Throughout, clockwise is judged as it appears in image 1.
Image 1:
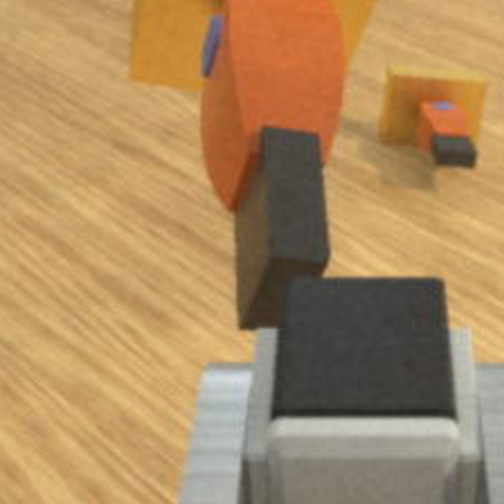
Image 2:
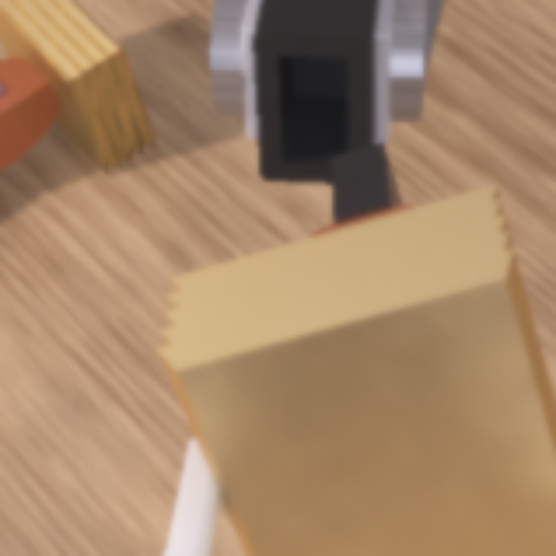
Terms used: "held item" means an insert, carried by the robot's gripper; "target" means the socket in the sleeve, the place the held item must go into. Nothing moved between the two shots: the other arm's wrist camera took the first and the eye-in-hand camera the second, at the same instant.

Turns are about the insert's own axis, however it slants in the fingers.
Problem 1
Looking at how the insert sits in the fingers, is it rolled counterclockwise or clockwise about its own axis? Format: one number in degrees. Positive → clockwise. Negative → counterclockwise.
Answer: 18
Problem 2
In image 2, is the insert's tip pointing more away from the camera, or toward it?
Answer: away
